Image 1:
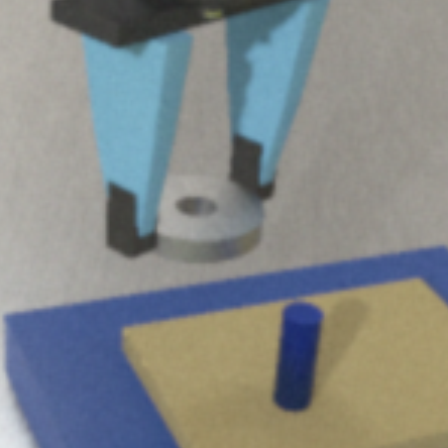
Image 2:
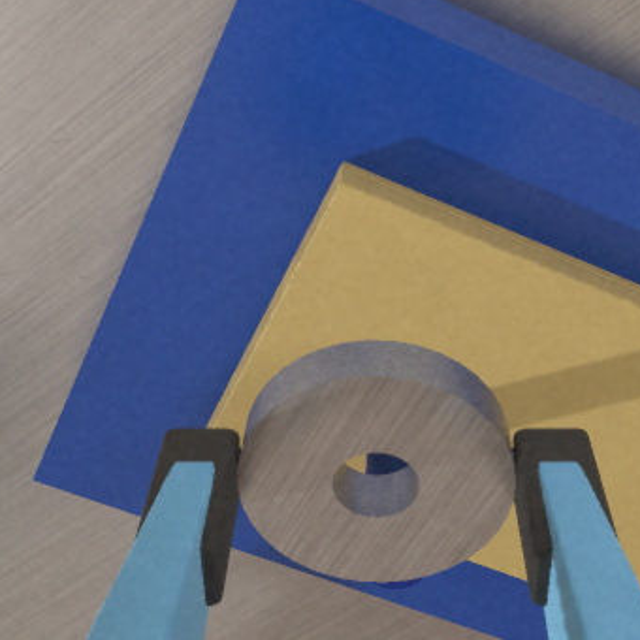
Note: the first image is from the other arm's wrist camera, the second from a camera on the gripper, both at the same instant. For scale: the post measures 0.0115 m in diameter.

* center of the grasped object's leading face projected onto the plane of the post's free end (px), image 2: x=378, y=392
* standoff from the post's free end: 11 mm
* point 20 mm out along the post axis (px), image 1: x=310, y=249
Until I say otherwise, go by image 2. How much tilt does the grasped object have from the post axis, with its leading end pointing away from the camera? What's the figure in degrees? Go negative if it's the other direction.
0
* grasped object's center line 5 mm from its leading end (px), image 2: x=376, y=471
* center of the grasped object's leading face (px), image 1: x=194, y=229
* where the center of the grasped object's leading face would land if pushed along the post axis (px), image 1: x=192, y=261
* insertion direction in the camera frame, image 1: [-0.08, 0.84, 0.54]
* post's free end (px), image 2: x=394, y=566
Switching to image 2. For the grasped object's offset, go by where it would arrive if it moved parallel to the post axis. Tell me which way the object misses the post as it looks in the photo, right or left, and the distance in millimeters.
Left, 3 millimeters
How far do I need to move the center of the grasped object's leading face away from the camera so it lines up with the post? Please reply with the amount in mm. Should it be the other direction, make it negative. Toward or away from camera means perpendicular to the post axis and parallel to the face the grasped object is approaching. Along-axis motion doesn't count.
39
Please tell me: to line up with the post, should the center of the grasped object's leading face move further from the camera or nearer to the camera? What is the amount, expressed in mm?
further, 39 mm
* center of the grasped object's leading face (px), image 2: x=377, y=444
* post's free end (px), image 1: x=303, y=312
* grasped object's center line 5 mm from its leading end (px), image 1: x=195, y=213
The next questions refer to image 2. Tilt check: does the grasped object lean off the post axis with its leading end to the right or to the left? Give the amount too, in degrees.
0 deg
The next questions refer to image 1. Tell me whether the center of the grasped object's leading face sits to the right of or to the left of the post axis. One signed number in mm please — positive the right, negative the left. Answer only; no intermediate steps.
-32
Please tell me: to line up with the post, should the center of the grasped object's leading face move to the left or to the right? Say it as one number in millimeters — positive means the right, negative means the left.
32
